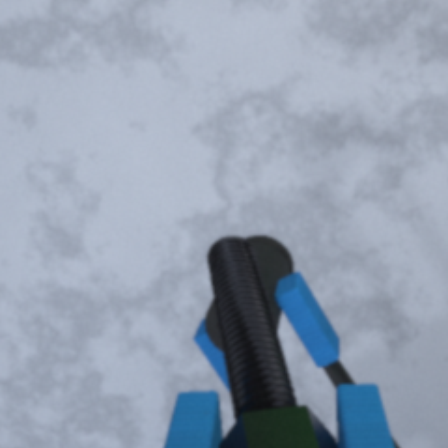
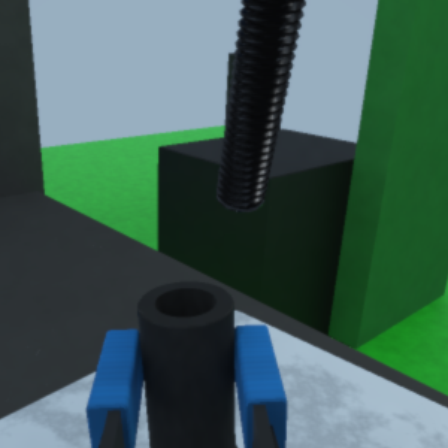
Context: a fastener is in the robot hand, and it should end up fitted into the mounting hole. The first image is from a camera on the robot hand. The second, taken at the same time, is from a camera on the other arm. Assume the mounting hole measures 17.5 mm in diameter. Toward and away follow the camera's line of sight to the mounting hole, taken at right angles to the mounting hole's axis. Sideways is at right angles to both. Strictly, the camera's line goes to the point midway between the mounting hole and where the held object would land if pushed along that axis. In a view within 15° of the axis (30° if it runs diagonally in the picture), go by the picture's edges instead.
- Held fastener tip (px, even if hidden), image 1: (230, 255)
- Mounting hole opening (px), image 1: (241, 326)
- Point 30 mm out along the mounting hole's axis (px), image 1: (227, 366)
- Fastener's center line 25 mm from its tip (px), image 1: (241, 303)
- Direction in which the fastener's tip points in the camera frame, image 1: [-0.18, -0.61, 0.77]
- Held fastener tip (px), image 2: (240, 198)
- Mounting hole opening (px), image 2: (185, 301)
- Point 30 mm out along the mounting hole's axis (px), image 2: (180, 200)
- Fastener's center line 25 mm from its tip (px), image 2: (251, 128)
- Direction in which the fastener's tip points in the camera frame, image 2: [-0.08, 0.72, 0.69]
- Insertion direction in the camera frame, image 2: [0.04, 0.92, 0.39]
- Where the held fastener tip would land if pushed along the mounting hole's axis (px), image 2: (240, 257)
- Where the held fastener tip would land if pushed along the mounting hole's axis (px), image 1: (240, 235)
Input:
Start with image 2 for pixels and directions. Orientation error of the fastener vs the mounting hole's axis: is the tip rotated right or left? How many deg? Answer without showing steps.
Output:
6.9° left
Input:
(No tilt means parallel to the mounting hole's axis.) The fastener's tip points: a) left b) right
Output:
a
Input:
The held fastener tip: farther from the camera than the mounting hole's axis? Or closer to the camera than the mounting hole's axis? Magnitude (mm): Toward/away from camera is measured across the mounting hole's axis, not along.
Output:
31 mm farther
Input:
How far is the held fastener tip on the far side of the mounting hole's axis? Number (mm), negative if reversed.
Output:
31
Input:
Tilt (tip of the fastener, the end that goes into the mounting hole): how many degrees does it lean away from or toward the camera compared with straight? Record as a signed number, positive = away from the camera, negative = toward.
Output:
20.5°
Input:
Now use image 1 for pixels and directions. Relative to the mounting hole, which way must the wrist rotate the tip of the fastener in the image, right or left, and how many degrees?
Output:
Right, 20.0 degrees
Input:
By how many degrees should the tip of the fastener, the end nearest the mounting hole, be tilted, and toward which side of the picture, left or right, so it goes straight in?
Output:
20.0° to the right
